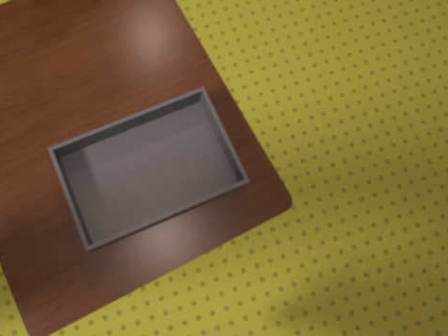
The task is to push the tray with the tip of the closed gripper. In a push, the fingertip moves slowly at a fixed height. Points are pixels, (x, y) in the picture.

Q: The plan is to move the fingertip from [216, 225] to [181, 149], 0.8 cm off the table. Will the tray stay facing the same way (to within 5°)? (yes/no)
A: no
